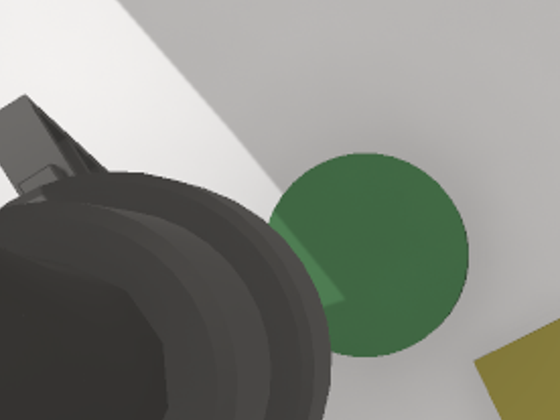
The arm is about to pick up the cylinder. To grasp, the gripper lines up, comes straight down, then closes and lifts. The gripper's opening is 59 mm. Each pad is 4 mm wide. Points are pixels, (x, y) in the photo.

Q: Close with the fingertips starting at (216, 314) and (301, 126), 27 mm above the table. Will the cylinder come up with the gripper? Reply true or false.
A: false
